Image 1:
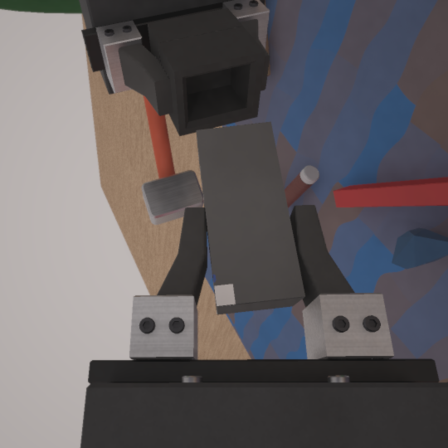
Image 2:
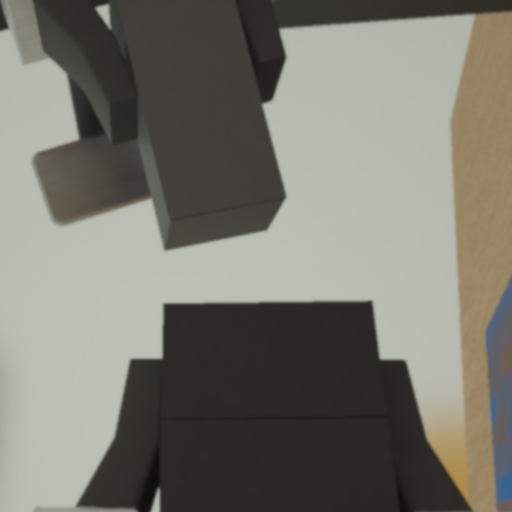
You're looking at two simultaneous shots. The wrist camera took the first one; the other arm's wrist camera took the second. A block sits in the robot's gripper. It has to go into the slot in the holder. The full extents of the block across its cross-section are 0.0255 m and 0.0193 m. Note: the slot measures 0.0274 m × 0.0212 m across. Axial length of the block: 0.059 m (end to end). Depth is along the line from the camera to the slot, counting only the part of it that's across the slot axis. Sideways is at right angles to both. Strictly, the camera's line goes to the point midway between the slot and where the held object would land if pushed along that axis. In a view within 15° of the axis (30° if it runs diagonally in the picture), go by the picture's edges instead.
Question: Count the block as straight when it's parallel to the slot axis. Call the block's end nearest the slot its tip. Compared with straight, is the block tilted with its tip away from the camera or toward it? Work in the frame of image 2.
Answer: It's tilted with its tip away from the camera.

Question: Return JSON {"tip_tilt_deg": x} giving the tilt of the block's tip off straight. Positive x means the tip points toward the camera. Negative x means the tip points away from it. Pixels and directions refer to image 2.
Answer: {"tip_tilt_deg": -18}

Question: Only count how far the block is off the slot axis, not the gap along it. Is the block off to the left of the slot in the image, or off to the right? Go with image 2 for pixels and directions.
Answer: It's off to the left.

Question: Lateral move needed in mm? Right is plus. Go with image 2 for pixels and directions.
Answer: 7.2 mm

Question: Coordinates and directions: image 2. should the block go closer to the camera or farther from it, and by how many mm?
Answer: closer to the camera, 2.7 mm

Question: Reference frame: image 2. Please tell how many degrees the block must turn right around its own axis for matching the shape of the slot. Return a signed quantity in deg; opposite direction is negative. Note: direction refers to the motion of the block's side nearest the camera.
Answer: -5

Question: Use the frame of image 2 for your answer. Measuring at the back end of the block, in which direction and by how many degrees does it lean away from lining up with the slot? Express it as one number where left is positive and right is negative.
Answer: +12°

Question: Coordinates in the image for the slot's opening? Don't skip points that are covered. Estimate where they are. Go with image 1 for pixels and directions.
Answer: [220, 96]

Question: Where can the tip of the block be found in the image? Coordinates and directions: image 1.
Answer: [232, 140]

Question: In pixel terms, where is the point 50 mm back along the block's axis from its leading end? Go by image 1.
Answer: [253, 276]

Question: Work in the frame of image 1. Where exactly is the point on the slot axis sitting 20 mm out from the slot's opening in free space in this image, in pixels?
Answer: [238, 125]

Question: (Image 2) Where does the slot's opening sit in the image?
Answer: [260, 341]

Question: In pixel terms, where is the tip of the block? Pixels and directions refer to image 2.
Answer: [222, 226]

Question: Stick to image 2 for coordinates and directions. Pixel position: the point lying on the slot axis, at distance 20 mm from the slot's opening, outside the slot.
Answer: [256, 257]

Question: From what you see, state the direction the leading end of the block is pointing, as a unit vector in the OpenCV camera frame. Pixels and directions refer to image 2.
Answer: [0.23, 0.97, -0.11]

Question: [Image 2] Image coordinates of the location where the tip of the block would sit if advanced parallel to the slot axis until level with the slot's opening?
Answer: [225, 348]

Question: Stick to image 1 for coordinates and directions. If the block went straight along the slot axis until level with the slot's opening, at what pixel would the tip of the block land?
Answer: [204, 93]
